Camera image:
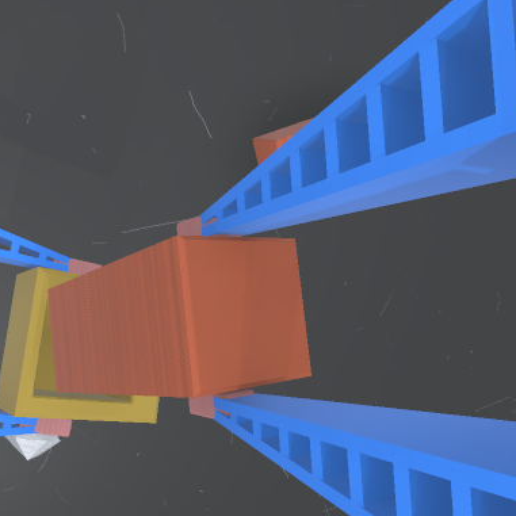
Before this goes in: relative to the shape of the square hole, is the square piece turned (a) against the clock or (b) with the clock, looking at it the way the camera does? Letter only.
a
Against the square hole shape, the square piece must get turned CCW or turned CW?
CW
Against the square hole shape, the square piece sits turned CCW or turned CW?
CCW
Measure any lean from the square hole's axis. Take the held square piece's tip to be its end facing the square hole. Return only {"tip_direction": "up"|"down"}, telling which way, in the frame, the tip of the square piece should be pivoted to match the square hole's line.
{"tip_direction": "up"}
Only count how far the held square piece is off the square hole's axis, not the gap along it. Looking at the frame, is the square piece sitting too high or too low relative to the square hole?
Too high
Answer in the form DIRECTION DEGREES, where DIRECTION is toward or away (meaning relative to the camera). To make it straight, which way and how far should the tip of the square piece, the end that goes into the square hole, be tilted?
away 2
